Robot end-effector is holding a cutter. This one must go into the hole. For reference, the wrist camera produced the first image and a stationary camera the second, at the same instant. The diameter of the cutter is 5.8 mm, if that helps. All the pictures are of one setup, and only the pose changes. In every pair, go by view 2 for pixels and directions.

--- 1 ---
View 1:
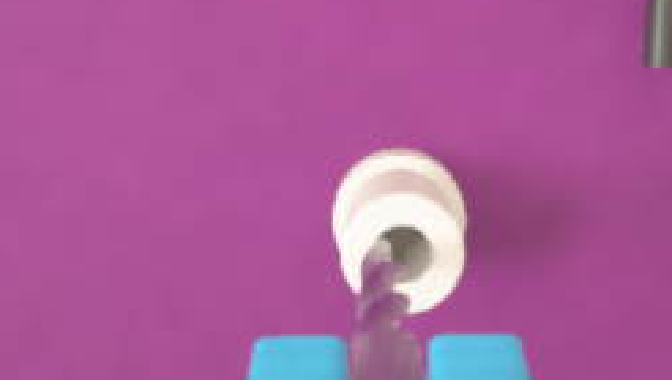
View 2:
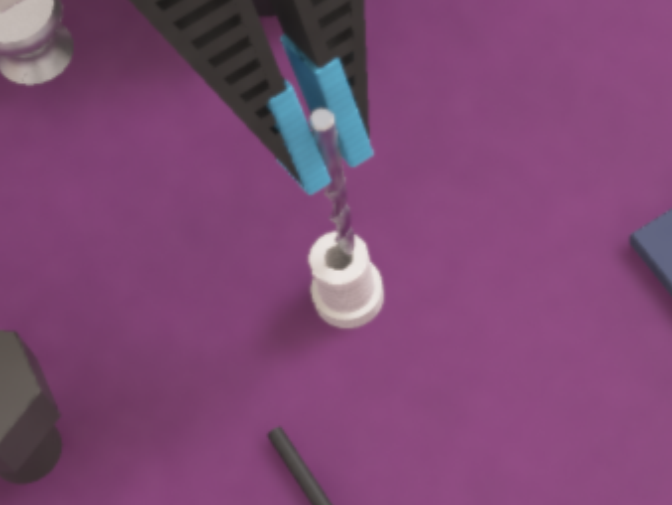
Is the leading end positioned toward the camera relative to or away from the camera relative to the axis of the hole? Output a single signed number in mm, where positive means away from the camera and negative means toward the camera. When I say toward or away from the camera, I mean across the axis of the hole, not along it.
0.9
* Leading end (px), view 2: (345, 246)
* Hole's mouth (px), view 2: (338, 256)
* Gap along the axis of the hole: 3.1 mm

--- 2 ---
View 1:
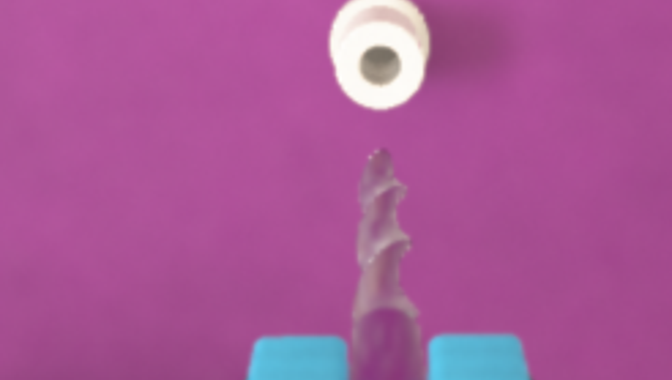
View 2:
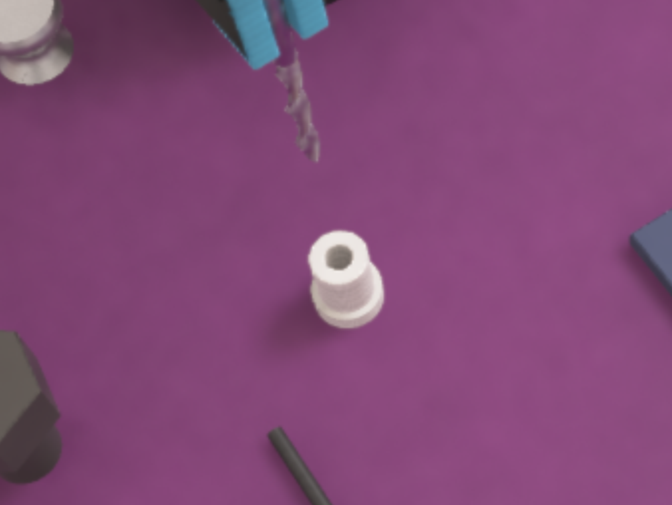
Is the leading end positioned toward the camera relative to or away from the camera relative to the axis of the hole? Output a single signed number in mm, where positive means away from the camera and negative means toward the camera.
0.0
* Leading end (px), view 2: (310, 153)
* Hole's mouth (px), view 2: (338, 256)
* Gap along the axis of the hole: 54.8 mm

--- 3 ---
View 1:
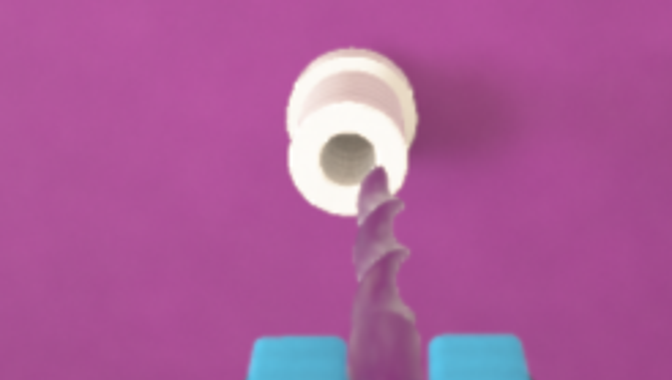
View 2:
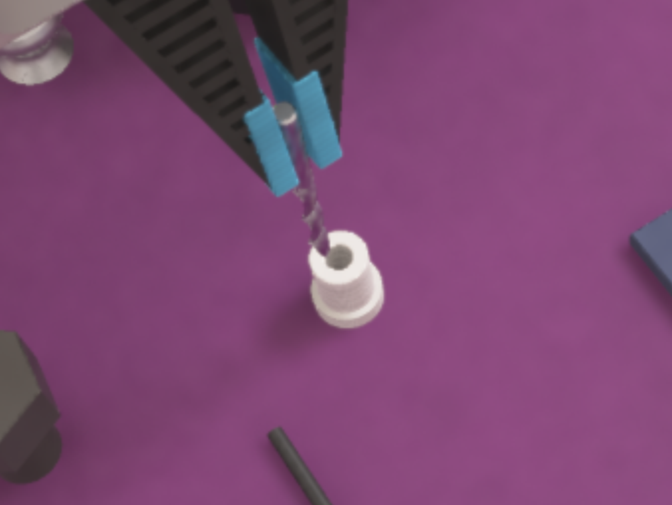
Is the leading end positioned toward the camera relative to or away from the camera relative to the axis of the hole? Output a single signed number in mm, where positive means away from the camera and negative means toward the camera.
-1.3
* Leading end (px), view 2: (320, 249)
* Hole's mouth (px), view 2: (338, 256)
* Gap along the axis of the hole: 9.3 mm

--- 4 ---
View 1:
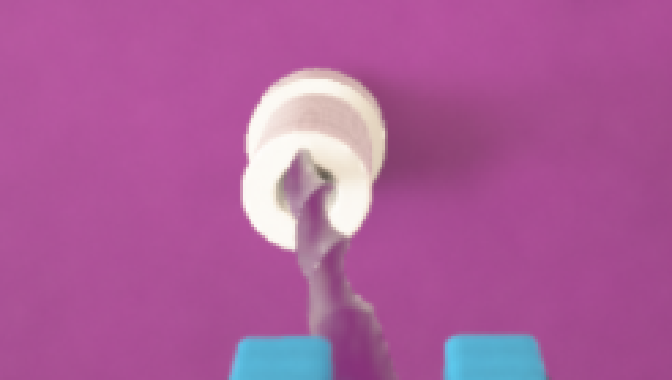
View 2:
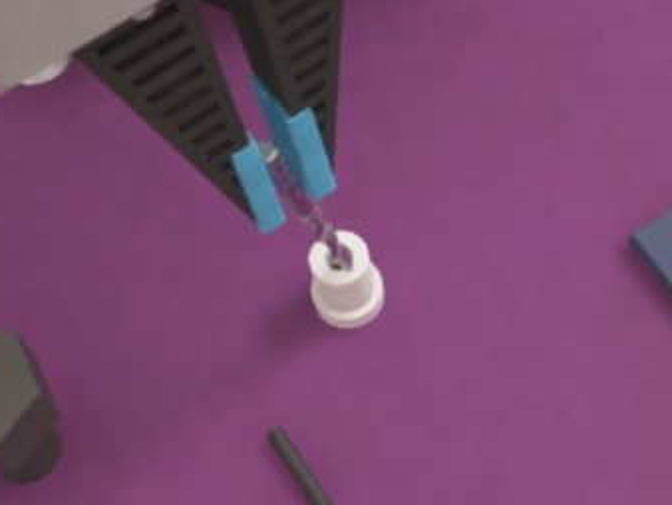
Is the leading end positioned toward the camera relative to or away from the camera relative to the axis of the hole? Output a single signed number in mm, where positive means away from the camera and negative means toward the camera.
-3.3
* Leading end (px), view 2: (346, 265)
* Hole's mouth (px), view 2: (338, 256)
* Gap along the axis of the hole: 0.4 mm
